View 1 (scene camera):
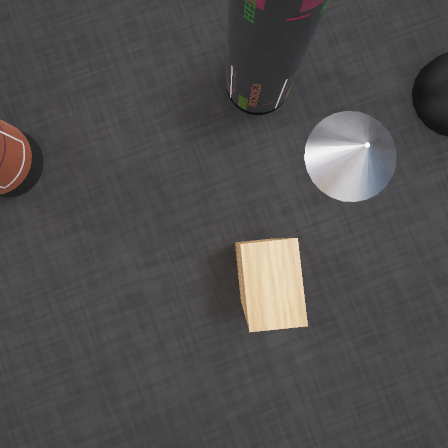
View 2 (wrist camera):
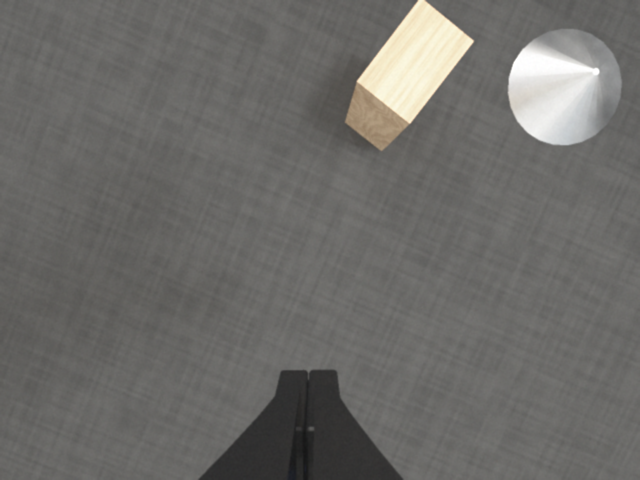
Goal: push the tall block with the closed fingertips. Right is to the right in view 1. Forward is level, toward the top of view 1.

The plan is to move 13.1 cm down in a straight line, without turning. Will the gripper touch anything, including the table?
No
